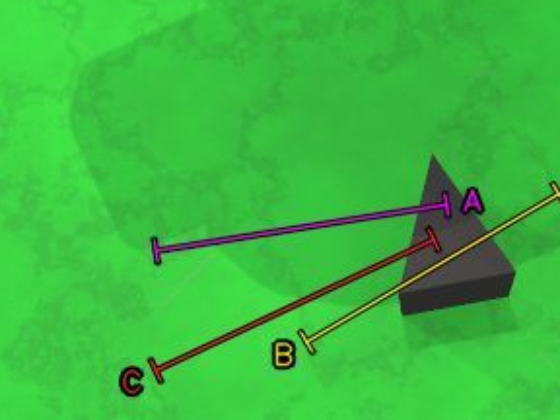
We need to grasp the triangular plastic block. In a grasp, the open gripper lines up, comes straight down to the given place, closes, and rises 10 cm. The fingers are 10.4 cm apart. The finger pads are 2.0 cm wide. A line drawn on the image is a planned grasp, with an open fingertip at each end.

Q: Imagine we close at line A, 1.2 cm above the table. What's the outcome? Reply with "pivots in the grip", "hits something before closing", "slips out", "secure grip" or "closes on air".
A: hits something before closing
